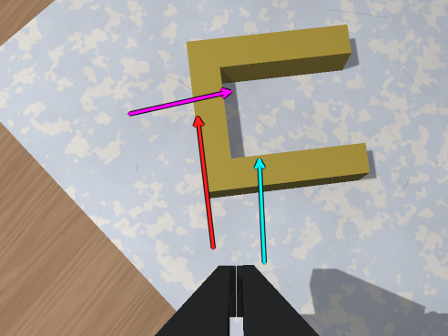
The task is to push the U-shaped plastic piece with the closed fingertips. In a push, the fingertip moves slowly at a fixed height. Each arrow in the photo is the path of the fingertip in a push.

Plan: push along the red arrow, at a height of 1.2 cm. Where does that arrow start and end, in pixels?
From (213, 247) to (197, 117)

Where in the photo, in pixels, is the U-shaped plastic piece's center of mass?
(261, 115)

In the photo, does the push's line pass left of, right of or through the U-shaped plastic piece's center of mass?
Left of it

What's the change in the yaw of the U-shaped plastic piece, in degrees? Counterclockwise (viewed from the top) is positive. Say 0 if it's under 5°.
-28
